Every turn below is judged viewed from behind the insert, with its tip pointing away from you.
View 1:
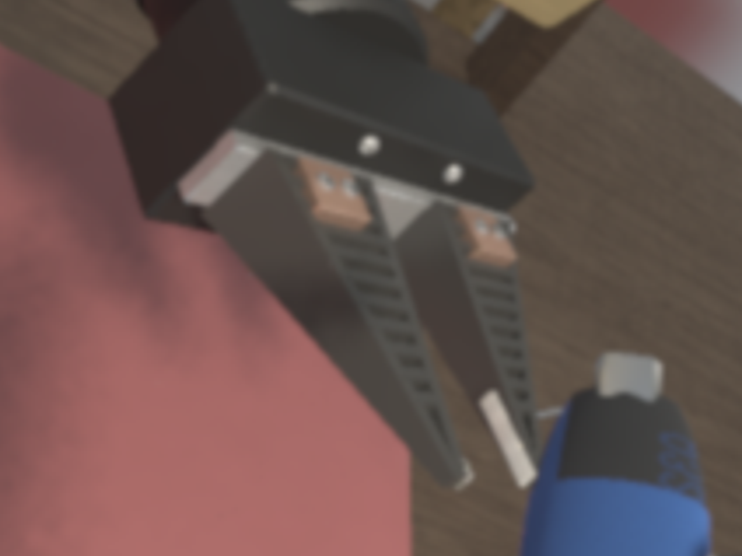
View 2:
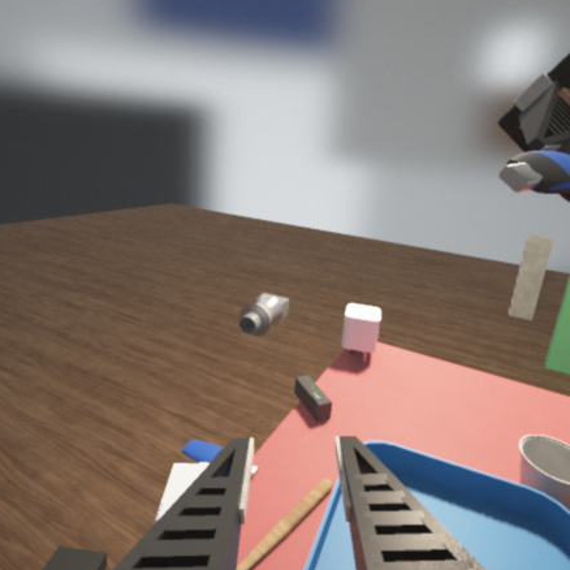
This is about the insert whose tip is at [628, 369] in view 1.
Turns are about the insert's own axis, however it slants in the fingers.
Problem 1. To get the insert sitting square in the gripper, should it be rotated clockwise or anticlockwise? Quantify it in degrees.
anticlockwise, 6.7 deg
